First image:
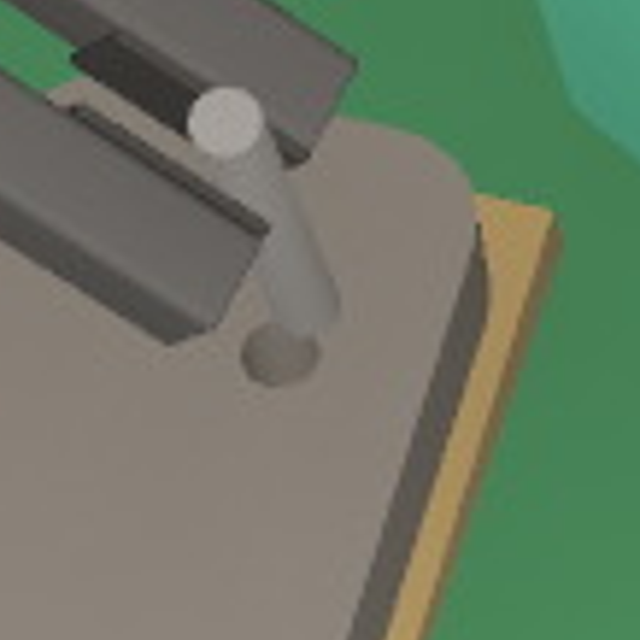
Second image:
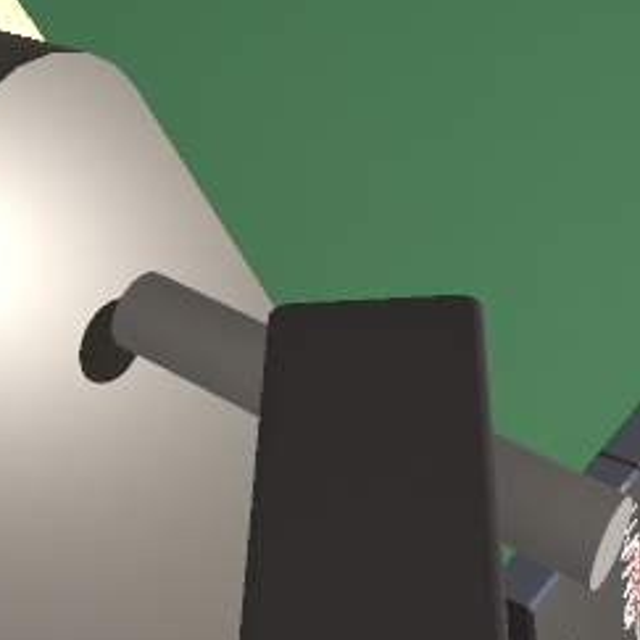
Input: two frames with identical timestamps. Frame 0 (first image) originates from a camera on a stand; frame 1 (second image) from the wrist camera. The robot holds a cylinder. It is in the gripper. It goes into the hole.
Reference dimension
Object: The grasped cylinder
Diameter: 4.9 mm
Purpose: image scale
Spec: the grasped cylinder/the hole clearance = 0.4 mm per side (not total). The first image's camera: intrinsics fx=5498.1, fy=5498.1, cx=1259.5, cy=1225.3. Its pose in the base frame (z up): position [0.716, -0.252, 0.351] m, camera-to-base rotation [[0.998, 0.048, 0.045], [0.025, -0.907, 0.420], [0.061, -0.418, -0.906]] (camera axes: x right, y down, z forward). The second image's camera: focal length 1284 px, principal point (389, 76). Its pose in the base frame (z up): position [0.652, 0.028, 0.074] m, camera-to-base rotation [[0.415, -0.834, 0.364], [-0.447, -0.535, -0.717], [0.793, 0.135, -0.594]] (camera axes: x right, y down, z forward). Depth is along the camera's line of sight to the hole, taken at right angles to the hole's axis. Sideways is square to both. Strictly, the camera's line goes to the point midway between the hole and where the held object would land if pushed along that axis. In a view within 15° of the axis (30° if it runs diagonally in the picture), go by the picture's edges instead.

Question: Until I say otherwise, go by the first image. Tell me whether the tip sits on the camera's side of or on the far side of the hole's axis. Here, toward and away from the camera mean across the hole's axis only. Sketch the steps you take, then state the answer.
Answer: The first image: tip at (307, 306), hole at (280, 354)
The second image: tip at (140, 309), hole at (113, 340)
Let g be the gap along the axis, d the offset away from the first image's camera, and s the offset to the right in the first image
s ≈ 2.7 mm
In the first image it looks 2.8 mm out along the axis: 0.5 g + 0.87 d - 0.01 s = 2.8
In the second image it looks 0.7 mm out along the axis: 0.76 g - 0.64 d - 0.12 s = 0.7
Solving: g = 2.8 mm, d = 1.7 mm
=> far side

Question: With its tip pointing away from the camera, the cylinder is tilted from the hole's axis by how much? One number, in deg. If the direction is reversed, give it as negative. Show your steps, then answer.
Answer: Tip at (307, 306)
30 mm back along its center line: (228, 129)
If it were straight, that would be at (252, 81)
The difference has a component of 39.9 px towards the camera
At about 13.12 px/mm, that's 39.9 / 13.12 = 3.0 mm
Its back end leans asin(3.0 / 30) = 6° that way, so its tip points away from the camera
=> 6

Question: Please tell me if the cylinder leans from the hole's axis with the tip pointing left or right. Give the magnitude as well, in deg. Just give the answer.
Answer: 4 degrees right
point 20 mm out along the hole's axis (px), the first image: (243, 210)
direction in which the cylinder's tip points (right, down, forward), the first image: [0.00, 0.23, 0.97]
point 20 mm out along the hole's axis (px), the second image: (371, 452)
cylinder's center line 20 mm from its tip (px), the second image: (420, 448)
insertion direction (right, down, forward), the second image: [-0.82, -0.19, 0.54]
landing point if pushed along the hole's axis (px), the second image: (108, 296)
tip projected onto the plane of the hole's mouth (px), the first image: (311, 325)

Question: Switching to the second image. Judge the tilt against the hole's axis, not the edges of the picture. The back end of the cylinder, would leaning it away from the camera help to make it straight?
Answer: No

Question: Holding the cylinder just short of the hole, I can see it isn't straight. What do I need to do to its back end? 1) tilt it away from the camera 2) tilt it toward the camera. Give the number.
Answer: 2
